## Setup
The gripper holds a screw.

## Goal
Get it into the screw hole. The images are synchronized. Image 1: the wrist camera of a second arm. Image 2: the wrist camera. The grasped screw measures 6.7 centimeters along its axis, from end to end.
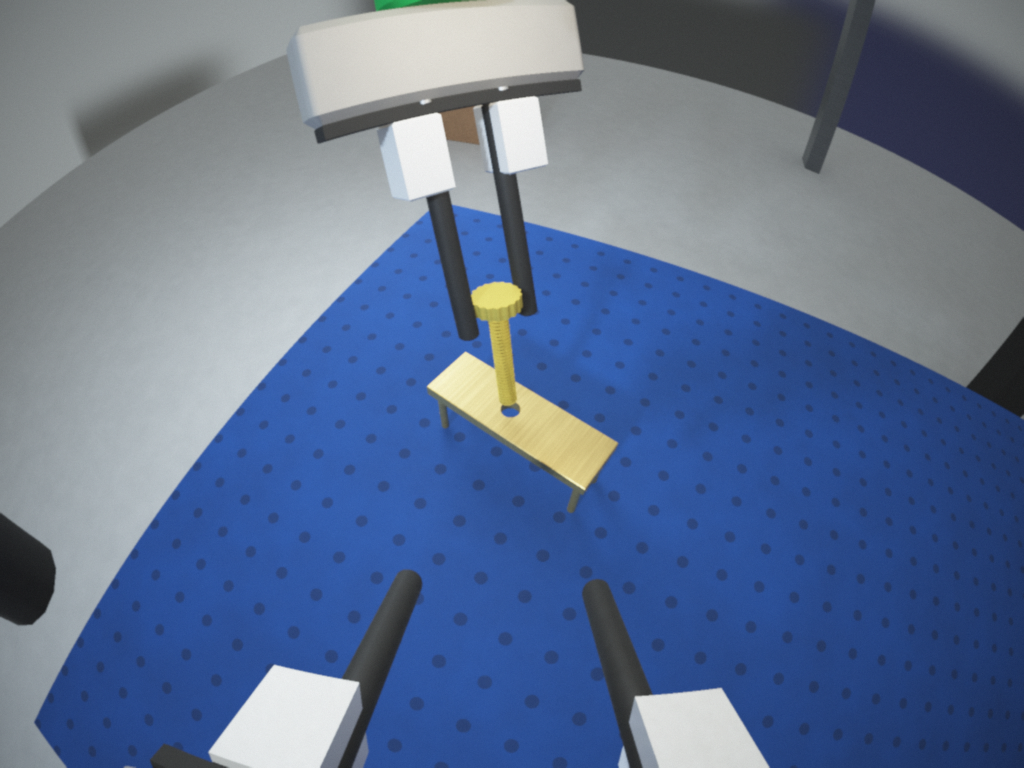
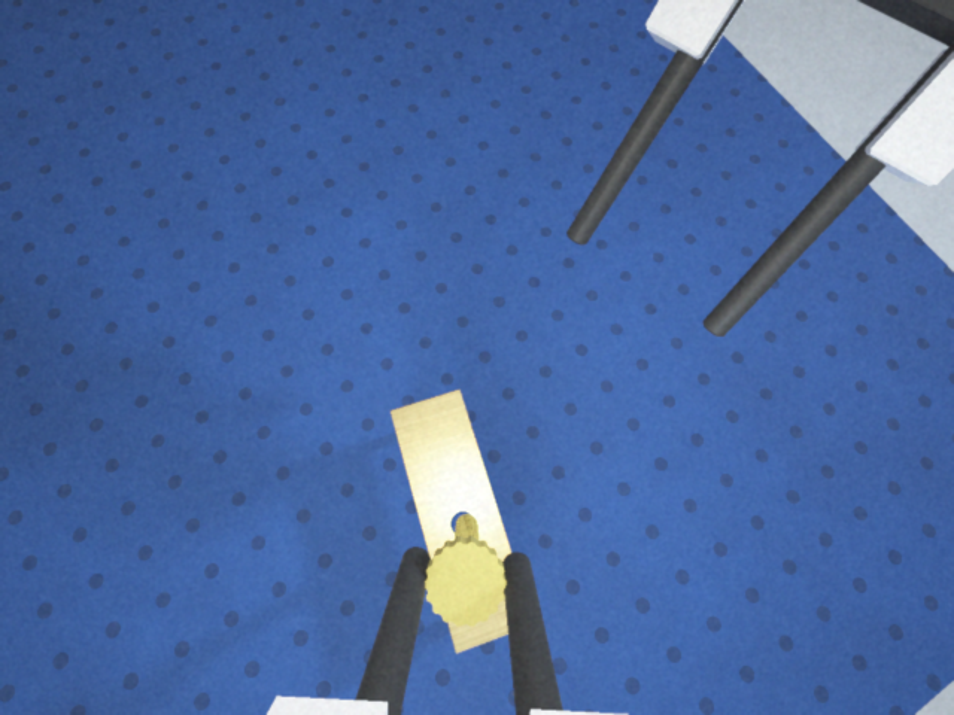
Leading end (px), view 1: [508, 399]
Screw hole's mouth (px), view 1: [510, 409]
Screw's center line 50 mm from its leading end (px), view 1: [499, 324]
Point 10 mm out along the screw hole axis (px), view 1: [510, 398]
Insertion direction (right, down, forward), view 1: [-0.03, 0.62, 0.78]
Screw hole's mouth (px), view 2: [462, 524]
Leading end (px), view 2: [467, 525]
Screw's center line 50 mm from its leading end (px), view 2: [465, 564]
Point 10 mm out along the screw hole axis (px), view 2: [462, 525]
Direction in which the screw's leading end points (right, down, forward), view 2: [-0.01, 0.10, 1.00]
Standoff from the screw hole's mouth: 10 mm
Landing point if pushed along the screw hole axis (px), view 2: [467, 523]
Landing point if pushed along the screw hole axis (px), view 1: [507, 410]
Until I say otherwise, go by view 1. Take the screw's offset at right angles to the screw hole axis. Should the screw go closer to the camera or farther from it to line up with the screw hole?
Farther
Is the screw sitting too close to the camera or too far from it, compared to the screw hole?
Too close
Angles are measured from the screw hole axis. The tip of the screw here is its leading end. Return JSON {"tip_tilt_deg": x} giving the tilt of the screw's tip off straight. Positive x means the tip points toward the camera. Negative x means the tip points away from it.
{"tip_tilt_deg": 9}
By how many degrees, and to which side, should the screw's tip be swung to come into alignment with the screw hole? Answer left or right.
6 degrees, left
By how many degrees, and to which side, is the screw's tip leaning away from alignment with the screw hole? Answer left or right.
6 degrees, right
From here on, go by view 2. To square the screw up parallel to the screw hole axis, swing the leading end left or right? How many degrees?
0 degrees
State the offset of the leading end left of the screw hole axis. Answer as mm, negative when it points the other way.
-2
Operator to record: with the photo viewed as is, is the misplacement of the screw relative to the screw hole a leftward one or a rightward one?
Rightward
